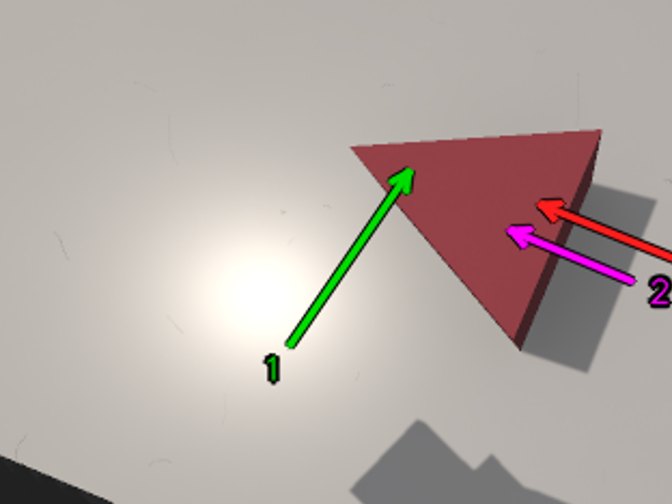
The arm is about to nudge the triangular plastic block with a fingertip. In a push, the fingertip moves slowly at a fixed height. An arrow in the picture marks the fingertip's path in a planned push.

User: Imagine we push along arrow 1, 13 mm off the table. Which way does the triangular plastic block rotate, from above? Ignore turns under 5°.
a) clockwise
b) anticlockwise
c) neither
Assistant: a
